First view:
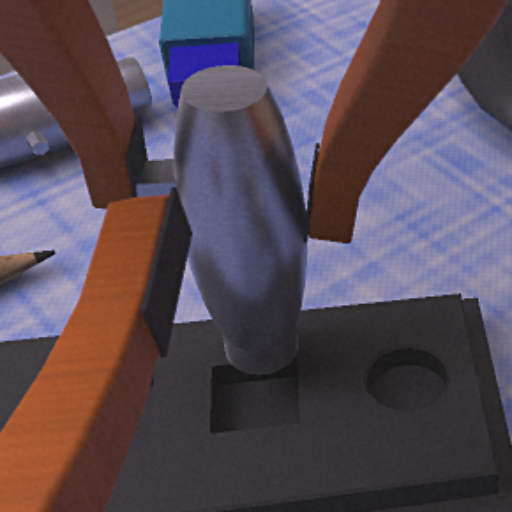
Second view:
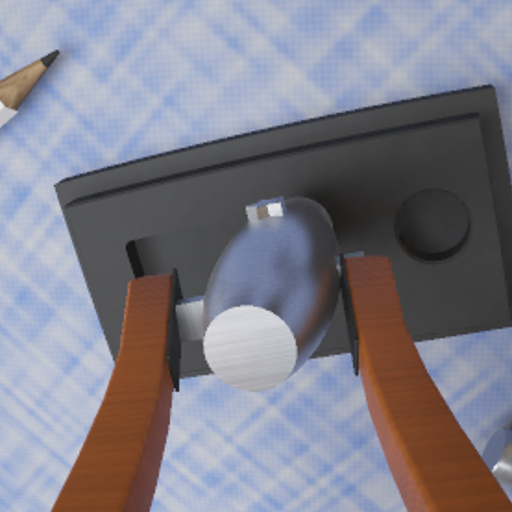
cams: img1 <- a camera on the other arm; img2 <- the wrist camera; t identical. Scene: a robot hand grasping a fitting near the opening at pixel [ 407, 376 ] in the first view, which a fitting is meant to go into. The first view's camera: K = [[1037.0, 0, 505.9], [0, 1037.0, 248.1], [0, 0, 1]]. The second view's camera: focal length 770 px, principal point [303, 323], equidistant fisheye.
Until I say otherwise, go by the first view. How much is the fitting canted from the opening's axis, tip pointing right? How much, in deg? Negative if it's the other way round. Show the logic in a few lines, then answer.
Tip at [262, 349]
50 mm back along its center line: [232, 143]
If it were straight, that would be at [225, 147]
The difference has a component of 7.1 px right
At about 6.24 px/mm, that's 7.1 / 6.24 = 1.1 mm
Its rear end leans asin(1.1 / 50) = 1° that way, so its tip points left
Answer: -1

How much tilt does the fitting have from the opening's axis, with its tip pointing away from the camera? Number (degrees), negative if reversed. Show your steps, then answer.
Tip at [262, 349]
50 mm back along its center line: [232, 143]
If it were straight, that would be at [225, 147]
The difference has a component of 2.9 px away from the camera
At about 3.66 px/mm, that's 2.9 / 3.66 = 0.8 mm
Its rear end leans asin(0.8 / 50) = 1° that way, so its tip points toward the camera
Answer: -1

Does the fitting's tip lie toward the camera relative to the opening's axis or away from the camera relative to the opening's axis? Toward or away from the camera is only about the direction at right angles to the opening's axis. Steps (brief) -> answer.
The first view: tip at [262, 349], opening at [407, 376]
The second view: tip at [300, 228], opening at [433, 227]
Let g be the gap along the axis, d the offset away from the first view's camera, and s the offset to the right in the first view
s ≈ -27.5 mm
In the first view it looks 6.8 mm out along the axis: 0.64 g + 0.76 d + 0.08 s = 6.8
In the second view it looks -2.6 mm out along the axis: 0.3 g - 0.95 d - 0.1 s = -2.6
Solving: g = 5.4 mm, d = 7.3 mm
Answer: Away

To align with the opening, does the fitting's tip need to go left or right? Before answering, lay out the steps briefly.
Tip at [262, 349], opening at [407, 376]
Gap along the axis ≈ 5.4 mm
Pushed straight in, it lands at [266, 366]
Its miss has a component of 139.4 px left
Scale that way ≈ 5.06 px/mm
Offset = 139.4 / 5.06 = 27.5 mm
Answer: Right
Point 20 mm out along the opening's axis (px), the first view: [404, 307]
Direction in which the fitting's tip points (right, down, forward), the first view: [-0.06, 0.74, 0.67]
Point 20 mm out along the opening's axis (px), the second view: [436, 257]
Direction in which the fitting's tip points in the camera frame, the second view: [0.11, -0.39, 0.91]
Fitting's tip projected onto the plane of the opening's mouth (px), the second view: [303, 221]

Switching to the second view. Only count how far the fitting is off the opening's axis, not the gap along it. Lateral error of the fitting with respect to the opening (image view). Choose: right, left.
Left

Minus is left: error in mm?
-28.2 mm

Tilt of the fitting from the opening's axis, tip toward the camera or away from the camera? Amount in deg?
Away, 1 degree
